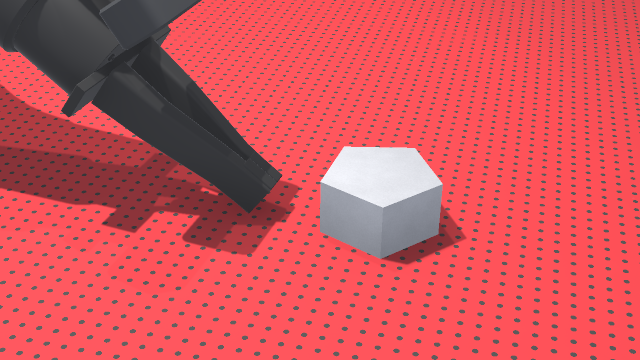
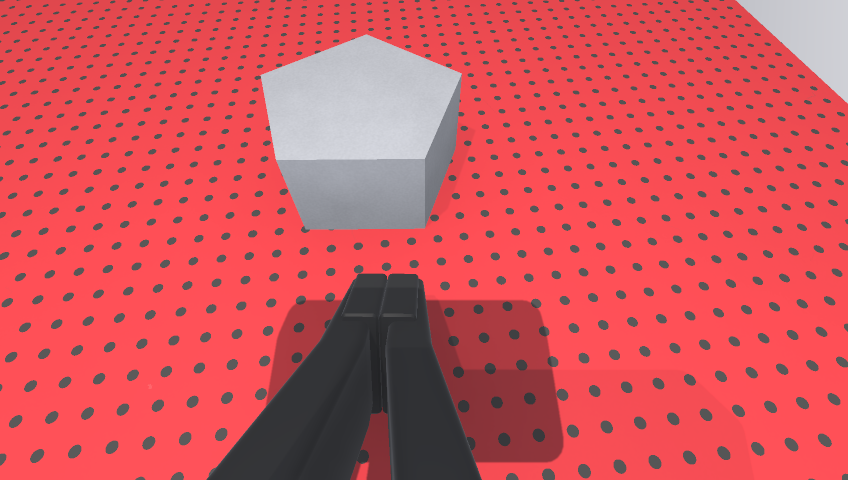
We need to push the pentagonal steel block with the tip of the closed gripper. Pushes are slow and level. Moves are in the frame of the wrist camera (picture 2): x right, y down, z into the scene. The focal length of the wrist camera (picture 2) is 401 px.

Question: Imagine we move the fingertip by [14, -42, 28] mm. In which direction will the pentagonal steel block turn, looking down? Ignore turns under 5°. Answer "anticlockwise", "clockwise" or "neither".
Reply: anticlockwise
